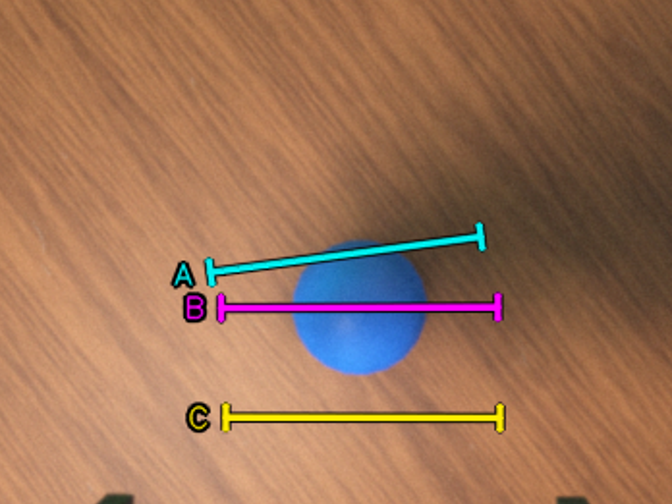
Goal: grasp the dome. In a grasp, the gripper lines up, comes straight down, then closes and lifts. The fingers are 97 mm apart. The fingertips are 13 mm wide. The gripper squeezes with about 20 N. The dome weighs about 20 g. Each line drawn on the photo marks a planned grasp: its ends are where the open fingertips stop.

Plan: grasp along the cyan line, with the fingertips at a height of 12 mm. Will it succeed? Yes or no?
No
